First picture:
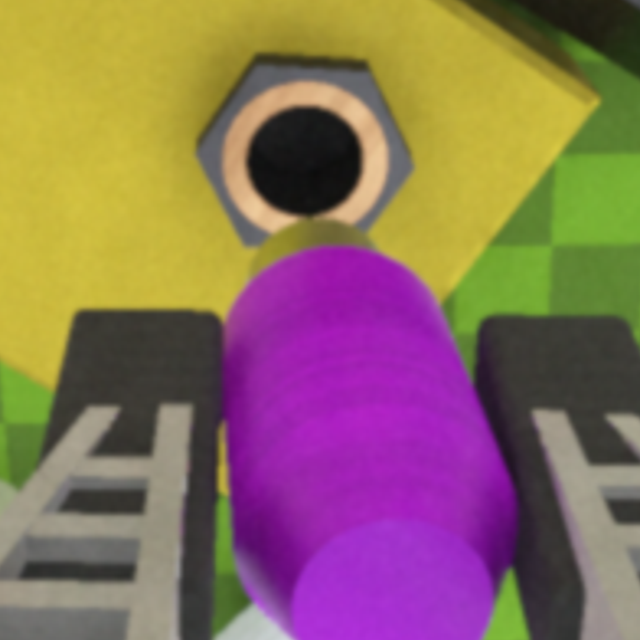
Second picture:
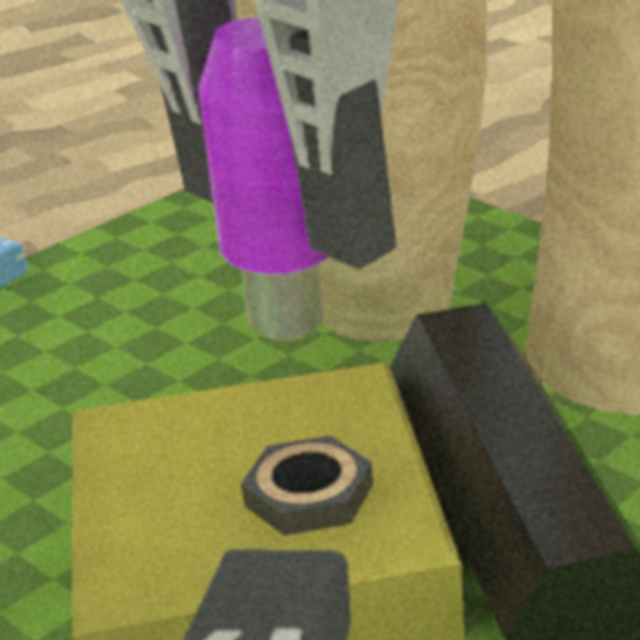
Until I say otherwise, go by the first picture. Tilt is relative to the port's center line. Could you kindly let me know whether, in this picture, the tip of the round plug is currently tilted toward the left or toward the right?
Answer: The tip is tilted toward the left.
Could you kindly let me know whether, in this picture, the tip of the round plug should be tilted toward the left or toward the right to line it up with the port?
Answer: The tip should be tilted toward the right.
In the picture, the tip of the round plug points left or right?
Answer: left
